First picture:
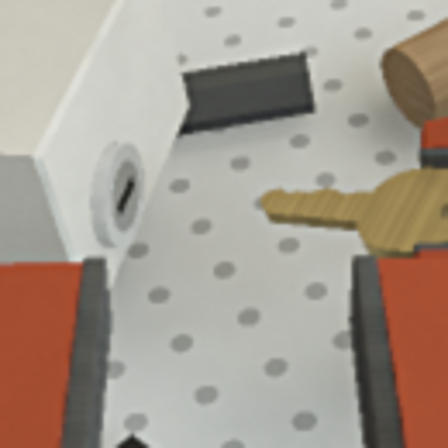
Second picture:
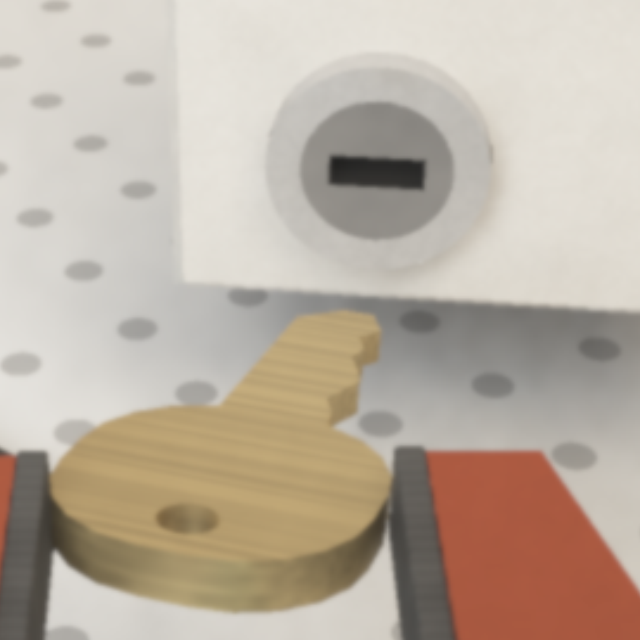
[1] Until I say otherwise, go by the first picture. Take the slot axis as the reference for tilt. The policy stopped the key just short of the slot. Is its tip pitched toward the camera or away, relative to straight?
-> Its tip is pitched away from the camera.
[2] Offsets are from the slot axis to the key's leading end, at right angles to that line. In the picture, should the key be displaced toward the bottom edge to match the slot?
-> Yes
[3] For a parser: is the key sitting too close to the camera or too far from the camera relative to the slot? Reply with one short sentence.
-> It is too close to the camera.
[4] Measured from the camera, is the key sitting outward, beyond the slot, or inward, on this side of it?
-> Inward
